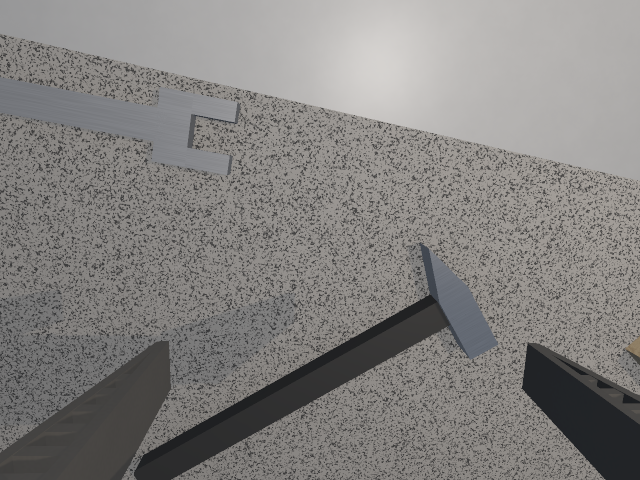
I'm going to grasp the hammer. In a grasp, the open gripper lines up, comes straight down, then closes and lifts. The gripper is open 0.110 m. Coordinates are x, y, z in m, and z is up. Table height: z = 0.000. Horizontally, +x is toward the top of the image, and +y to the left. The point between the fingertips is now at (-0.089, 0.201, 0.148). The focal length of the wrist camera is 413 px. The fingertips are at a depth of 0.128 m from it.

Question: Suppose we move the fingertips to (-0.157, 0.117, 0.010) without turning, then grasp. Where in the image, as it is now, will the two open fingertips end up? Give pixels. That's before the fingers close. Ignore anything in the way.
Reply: (368, 357) and (528, 357)

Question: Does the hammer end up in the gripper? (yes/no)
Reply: no

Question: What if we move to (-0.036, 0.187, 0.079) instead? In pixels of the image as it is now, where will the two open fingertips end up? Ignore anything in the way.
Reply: (241, 179) and (483, 185)

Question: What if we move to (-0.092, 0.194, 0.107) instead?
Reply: (220, 322) and (488, 324)

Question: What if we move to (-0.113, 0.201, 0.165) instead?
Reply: (156, 474) and (548, 470)

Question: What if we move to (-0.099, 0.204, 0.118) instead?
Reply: (186, 351) and (472, 352)
